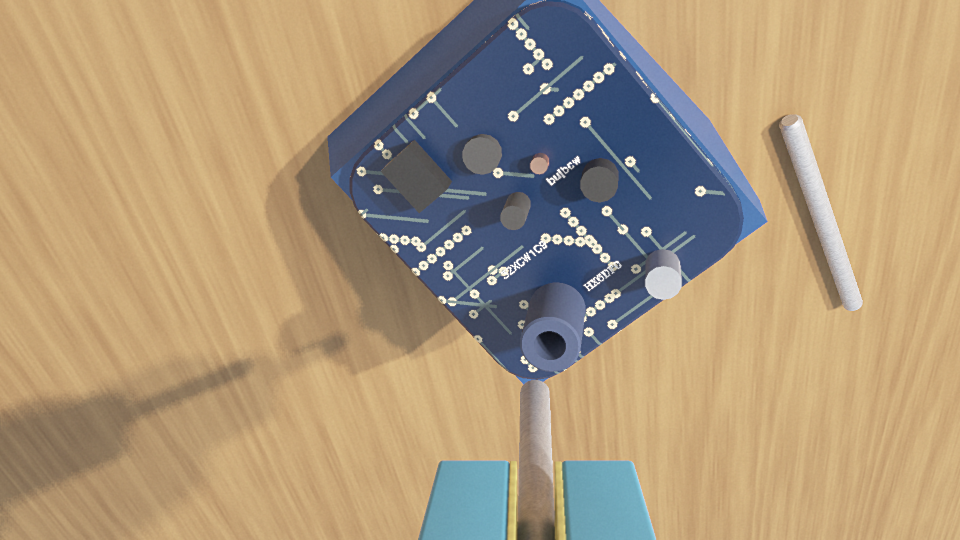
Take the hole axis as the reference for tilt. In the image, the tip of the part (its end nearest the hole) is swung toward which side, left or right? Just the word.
left

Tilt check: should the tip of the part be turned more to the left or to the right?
right

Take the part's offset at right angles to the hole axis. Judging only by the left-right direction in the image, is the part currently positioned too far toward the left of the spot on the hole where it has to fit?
Yes

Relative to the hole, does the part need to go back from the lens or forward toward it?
Forward toward the lens, 5 mm.

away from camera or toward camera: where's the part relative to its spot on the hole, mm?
away from camera, 5 mm

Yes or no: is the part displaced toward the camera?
No
